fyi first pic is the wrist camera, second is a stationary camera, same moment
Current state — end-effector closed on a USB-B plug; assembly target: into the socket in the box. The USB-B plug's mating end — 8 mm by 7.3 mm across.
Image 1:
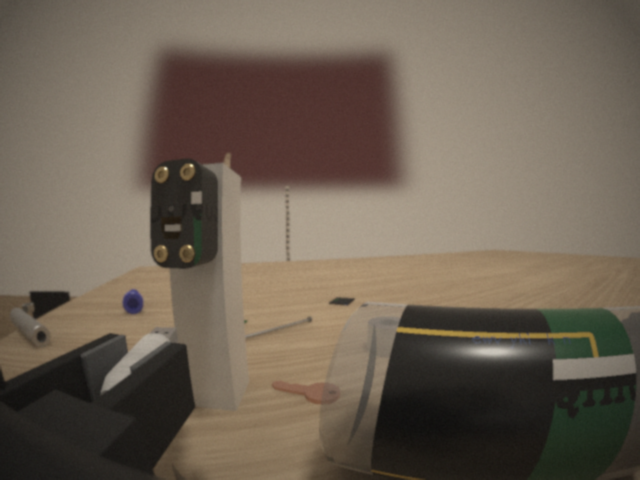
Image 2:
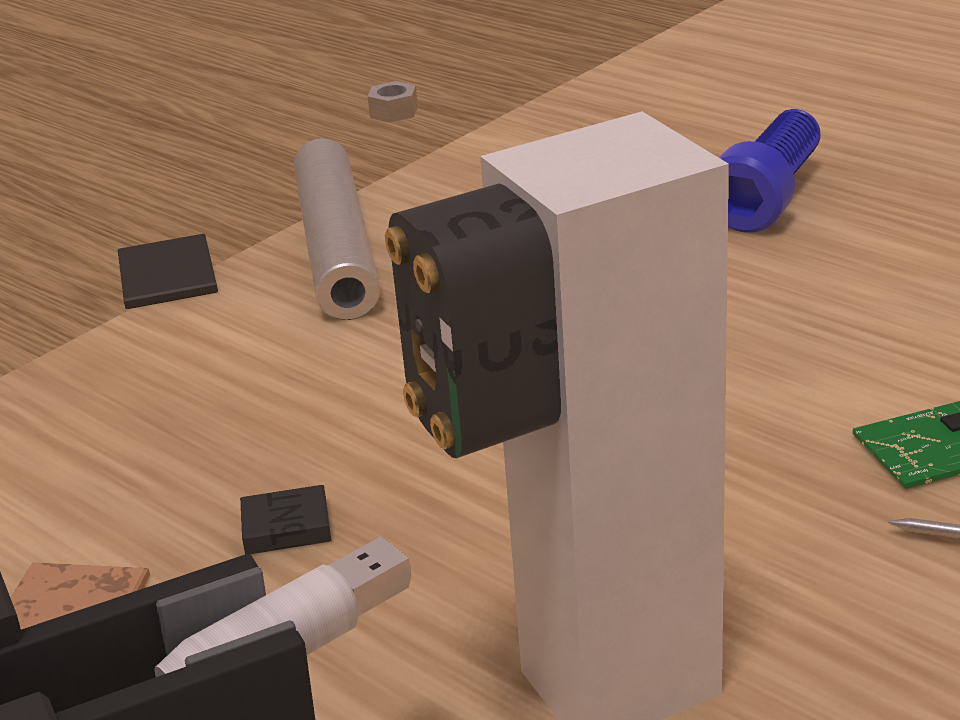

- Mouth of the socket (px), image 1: [171, 227]
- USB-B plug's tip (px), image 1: [167, 337]
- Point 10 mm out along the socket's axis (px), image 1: [157, 227]
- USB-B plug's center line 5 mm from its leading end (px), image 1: [163, 342]
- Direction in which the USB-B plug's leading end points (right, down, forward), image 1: [-0.22, -0.04, 0.97]
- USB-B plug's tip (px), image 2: [398, 562]
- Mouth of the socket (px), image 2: [424, 361]
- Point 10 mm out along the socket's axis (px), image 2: [367, 380]
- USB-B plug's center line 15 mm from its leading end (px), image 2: [326, 603]
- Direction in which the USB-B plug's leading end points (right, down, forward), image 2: [0.77, -0.38, 0.51]
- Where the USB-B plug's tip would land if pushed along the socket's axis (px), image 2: [444, 545]
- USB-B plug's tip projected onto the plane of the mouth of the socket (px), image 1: [178, 329]
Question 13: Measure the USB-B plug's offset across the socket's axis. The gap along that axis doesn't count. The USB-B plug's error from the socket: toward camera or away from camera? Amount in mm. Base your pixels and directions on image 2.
Away from camera, 22.8 mm.
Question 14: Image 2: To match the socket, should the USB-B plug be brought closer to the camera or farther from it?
Closer
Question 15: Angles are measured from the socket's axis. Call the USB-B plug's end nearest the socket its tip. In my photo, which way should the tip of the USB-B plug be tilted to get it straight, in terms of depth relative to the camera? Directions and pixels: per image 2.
Toward the camera
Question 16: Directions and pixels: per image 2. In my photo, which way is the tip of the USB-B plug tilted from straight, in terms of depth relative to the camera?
Away from the camera
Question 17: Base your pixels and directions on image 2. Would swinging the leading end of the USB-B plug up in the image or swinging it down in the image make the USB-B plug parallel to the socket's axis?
Down
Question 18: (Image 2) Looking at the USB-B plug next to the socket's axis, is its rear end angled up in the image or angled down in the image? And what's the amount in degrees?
8° down
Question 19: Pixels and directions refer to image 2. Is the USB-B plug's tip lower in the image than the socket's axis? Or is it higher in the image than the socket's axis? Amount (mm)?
30.1 mm lower
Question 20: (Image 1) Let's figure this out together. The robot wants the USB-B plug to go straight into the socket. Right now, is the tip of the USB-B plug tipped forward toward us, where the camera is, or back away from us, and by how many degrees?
Back away from us, 12 degrees.
